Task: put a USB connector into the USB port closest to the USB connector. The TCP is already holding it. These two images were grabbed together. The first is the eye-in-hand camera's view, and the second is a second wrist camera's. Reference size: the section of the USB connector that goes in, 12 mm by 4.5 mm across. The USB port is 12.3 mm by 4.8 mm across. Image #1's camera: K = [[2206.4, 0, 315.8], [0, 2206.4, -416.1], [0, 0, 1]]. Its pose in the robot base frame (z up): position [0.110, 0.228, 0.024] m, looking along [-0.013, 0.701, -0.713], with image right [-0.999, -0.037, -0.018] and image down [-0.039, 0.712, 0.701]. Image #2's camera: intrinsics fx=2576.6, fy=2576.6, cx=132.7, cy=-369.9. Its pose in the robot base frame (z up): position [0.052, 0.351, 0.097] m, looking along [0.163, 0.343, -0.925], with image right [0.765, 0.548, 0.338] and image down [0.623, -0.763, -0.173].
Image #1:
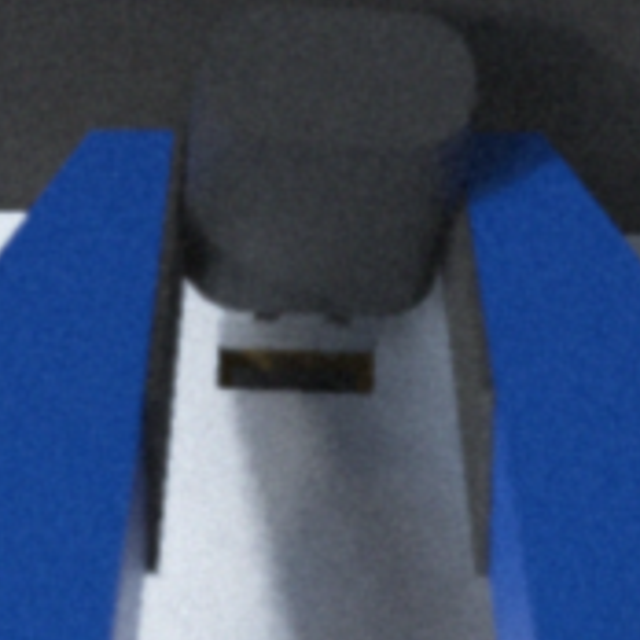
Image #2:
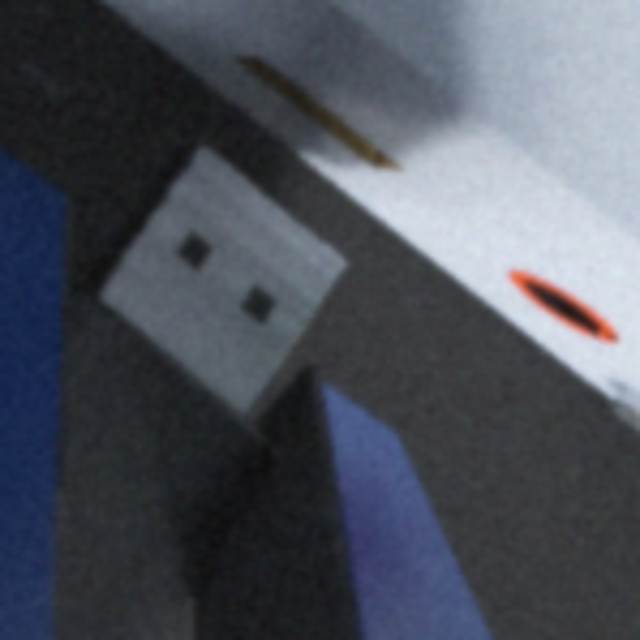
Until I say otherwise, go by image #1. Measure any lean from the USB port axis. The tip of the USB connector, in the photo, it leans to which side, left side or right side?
left
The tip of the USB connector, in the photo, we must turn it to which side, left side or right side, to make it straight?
right
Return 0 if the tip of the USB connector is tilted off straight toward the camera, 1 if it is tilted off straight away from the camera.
1
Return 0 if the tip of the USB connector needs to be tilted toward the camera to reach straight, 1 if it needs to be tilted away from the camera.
0
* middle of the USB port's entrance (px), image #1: (295, 362)
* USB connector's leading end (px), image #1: (297, 321)
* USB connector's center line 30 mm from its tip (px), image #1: (331, 123)
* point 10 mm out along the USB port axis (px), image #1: (299, 300)
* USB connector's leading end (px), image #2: (263, 202)
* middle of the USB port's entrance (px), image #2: (318, 113)
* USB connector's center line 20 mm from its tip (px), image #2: (80, 474)
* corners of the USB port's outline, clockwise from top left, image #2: (231, 56), (259, 55), (406, 171), (374, 169)
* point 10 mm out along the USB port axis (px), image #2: (234, 246)
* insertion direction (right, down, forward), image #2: [0.55, -0.76, 0.34]
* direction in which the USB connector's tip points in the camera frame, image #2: [0.57, -0.73, 0.39]
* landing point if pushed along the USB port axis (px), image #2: (319, 114)
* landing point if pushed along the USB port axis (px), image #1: (294, 363)
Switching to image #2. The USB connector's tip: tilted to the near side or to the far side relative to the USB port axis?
far side
